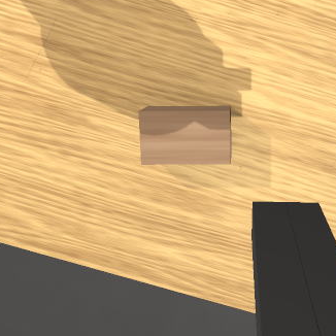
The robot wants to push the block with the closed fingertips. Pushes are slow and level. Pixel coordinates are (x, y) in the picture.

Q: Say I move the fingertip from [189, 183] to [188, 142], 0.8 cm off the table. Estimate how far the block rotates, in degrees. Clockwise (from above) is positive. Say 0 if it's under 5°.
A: 0
